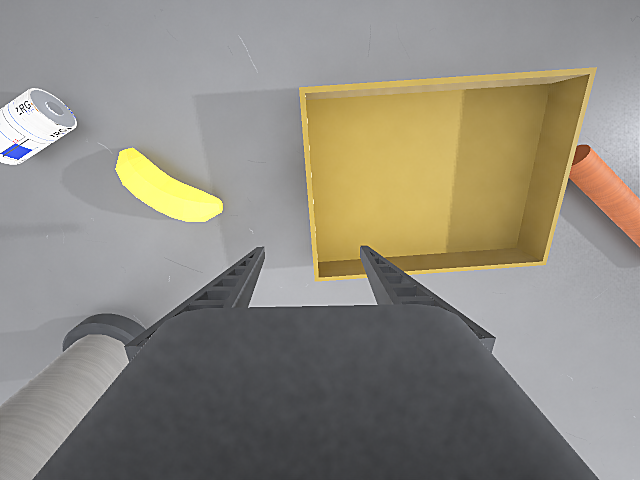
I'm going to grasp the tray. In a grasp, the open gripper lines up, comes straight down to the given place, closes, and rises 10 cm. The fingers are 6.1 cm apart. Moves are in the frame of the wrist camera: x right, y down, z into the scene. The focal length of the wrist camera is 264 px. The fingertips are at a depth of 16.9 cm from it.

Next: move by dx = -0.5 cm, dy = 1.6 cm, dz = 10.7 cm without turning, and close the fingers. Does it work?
No
